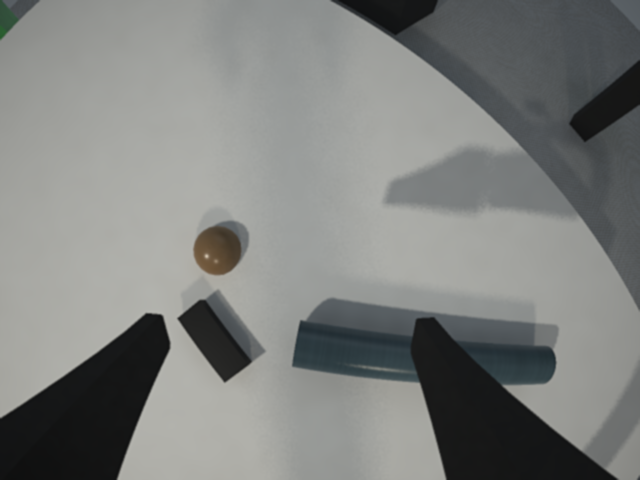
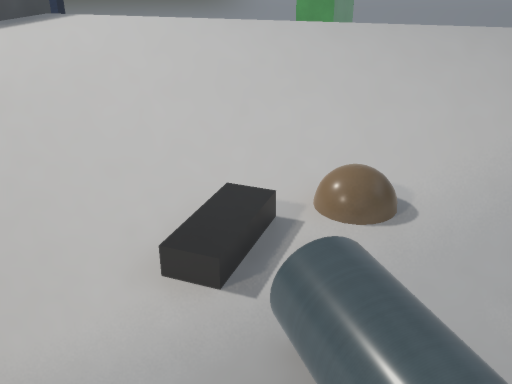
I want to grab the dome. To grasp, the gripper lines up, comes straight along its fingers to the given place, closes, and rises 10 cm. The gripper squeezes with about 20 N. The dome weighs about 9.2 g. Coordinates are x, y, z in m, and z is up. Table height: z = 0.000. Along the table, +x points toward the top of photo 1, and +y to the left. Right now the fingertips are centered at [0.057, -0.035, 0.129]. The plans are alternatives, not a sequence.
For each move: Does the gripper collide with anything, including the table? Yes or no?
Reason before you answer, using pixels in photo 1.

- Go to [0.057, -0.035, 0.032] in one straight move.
Path of the gripper's tip: [285, 336] to [299, 318]
Height above the table: 0.129 m to 0.032 m
Nothing is in the way.
Answer: No

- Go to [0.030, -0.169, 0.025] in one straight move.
Path of the gripper's tip: [285, 336] to [484, 346]
Height above the table: 0.129 m to 0.025 m
After 0.153 m, a finger hits the rod at [409, 359].
Answer: Yes

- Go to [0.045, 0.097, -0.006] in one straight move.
Path of the gripper's tip: [285, 336] to [146, 321]
Height above the table: 0.129 m to -0.006 m
After 0.159 m, a finger hits the eraser at [209, 333].
Answer: Yes

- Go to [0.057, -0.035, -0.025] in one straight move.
Path of the gripper's tip: [285, 336] to [303, 313]
Height above the table: 0.129 m to -0.025 m
After 0.108 m, a finger hits the rod at [366, 337].
Answer: Yes
